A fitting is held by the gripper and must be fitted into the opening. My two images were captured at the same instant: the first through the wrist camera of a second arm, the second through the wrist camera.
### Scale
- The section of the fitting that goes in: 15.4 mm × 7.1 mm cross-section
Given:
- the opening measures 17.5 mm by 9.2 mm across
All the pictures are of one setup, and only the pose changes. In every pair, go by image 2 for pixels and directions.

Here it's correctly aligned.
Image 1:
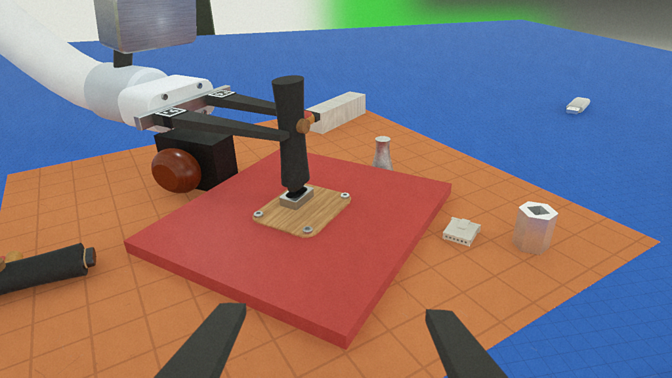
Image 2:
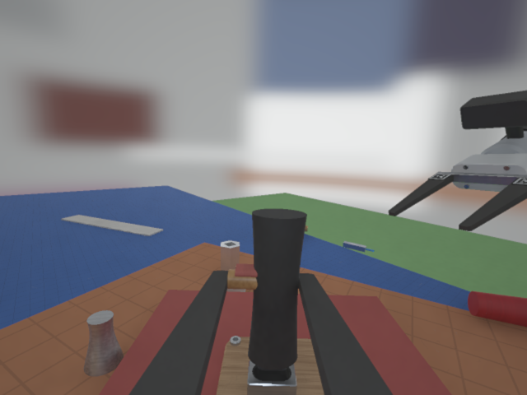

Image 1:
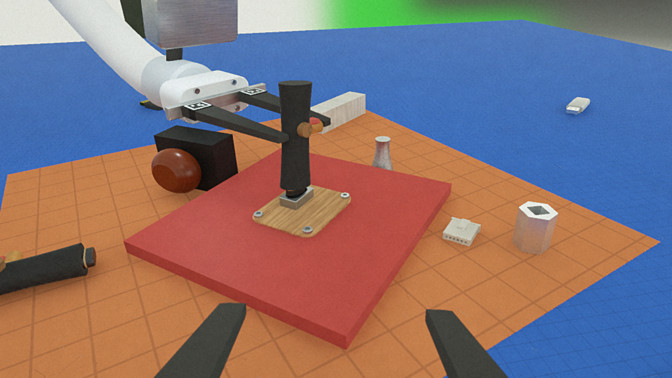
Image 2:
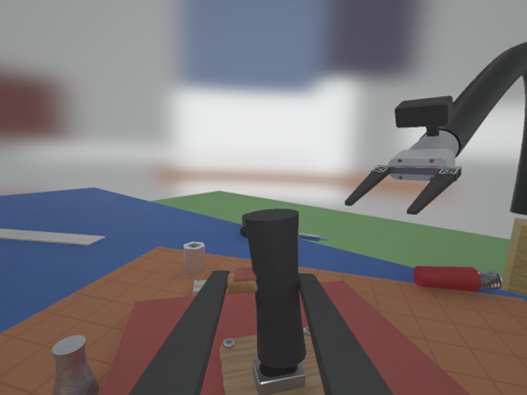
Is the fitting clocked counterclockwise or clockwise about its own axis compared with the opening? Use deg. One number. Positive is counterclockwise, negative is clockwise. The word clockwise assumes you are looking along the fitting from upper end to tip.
-15
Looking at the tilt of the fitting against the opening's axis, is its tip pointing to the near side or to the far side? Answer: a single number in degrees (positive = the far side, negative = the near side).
2
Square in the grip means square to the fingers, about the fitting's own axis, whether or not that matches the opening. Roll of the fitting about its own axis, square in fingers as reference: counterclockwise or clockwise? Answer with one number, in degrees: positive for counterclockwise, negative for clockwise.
0
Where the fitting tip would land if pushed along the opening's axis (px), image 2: (282, 364)

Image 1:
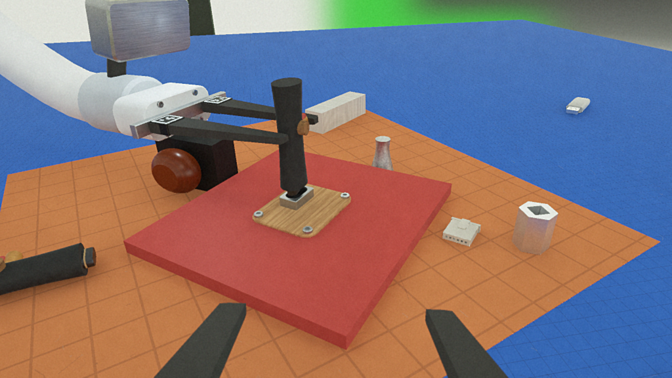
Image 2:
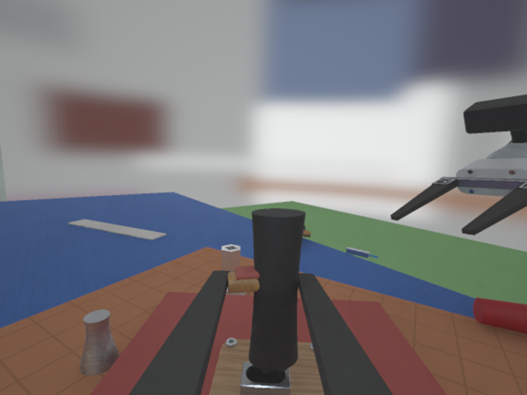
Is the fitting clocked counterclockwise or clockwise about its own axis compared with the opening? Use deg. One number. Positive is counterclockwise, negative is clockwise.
12
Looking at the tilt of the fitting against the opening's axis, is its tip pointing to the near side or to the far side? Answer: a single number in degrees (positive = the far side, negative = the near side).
0
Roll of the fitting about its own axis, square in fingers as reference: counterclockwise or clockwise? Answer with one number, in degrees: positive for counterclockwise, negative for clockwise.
11
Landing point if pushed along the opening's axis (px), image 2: (272, 372)

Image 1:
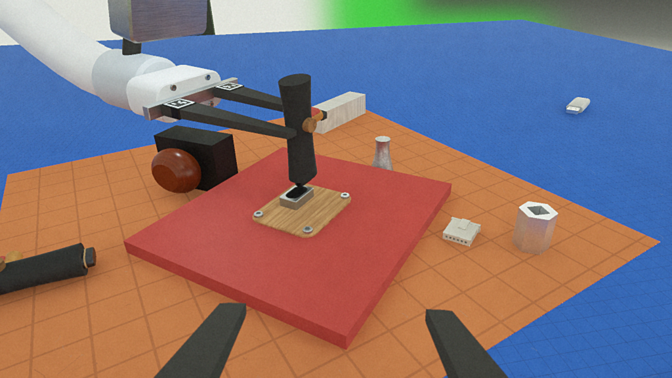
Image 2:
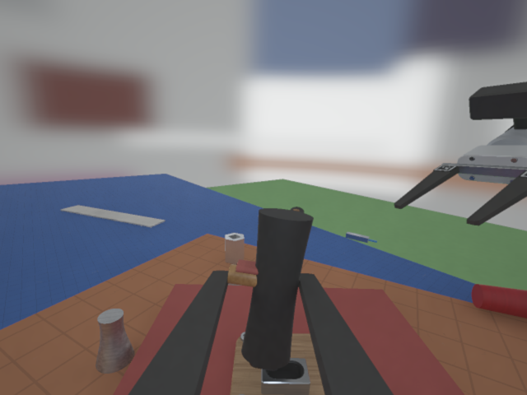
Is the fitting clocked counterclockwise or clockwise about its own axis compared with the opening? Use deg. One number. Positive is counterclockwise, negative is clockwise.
-5
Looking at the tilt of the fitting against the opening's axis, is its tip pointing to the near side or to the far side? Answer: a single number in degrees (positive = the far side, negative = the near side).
-3
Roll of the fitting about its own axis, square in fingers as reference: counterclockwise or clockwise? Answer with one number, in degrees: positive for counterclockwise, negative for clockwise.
-4
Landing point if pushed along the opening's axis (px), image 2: (264, 369)

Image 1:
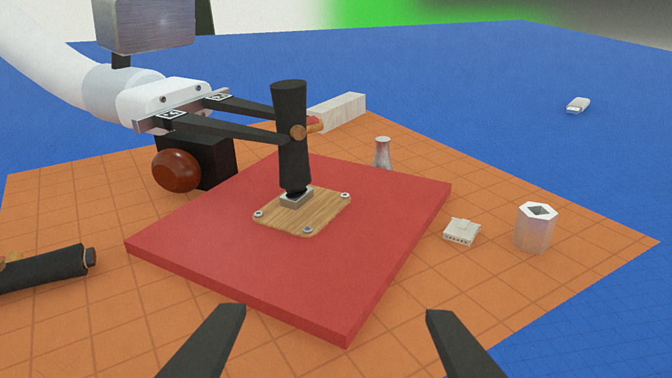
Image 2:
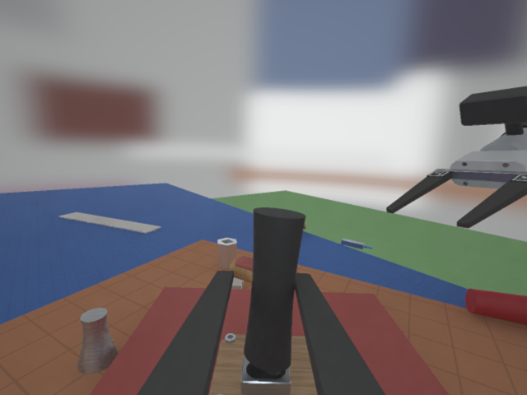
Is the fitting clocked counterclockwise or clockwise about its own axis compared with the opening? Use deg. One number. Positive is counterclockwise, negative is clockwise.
-28
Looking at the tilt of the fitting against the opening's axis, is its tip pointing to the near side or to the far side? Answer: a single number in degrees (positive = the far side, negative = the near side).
-2
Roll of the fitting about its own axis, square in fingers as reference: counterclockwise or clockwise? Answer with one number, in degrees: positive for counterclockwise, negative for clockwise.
-28
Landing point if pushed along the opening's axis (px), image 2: (265, 370)

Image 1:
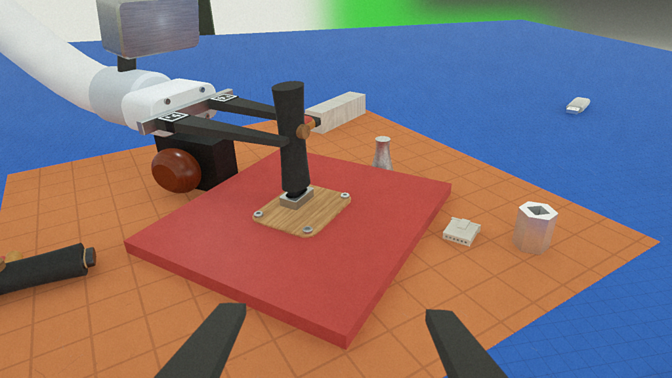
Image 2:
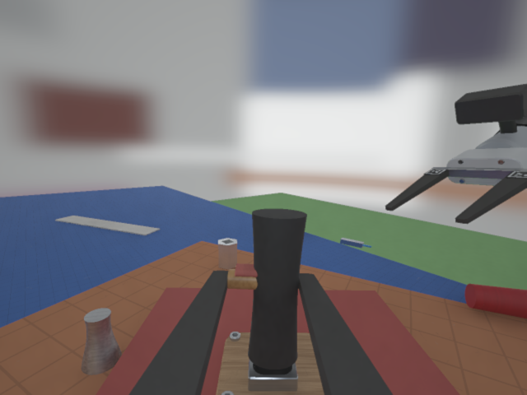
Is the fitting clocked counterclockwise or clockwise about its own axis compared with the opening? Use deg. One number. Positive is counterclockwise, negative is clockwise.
-1
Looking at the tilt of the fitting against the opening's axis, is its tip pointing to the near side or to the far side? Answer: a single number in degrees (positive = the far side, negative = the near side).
0
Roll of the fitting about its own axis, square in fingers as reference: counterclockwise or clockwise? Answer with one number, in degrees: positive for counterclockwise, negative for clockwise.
0
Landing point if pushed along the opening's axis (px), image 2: (272, 365)
